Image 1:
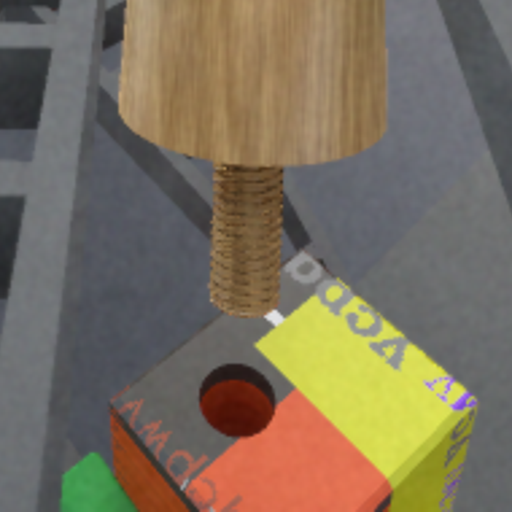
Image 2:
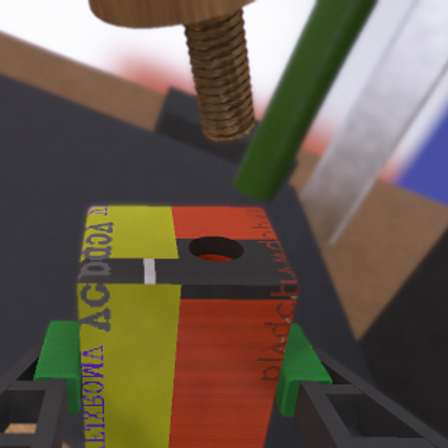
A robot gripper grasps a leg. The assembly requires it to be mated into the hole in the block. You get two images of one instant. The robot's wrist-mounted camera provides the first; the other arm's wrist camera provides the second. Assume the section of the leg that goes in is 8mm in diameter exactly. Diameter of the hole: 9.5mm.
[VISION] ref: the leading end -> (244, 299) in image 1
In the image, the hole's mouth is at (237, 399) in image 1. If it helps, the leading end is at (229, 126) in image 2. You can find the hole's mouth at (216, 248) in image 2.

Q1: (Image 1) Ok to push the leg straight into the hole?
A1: Not yet. Swing the leg's back end 23.6° towards the camera, pivoting on its leading end. Then guide it straight in.
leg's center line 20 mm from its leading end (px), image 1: (249, 129)
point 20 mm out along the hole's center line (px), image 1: (241, 296)
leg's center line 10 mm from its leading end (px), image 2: (219, 62)
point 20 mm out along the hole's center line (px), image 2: (230, 127)
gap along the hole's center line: 20.0 mm
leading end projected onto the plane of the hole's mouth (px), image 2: (215, 247)
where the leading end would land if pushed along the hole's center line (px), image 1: (240, 402)
